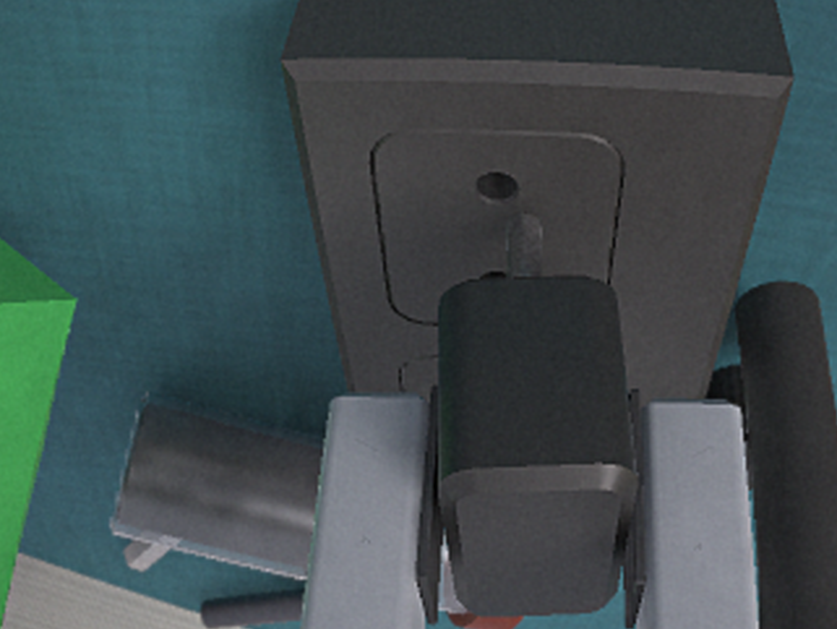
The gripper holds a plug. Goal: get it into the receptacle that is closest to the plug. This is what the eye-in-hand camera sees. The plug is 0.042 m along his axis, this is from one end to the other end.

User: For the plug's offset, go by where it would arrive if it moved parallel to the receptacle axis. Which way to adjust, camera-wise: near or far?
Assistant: Near.

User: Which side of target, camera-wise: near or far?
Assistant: Far.

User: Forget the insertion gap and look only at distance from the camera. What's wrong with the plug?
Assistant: Too far from the camera.

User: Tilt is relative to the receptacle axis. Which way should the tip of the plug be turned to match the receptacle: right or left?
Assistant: Right

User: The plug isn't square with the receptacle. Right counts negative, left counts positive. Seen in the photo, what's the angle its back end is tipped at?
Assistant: -4°

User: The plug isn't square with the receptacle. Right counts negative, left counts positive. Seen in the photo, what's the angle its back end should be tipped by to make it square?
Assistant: 4°

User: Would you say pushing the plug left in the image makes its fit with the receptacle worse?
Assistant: No

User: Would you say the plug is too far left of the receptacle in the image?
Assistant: No
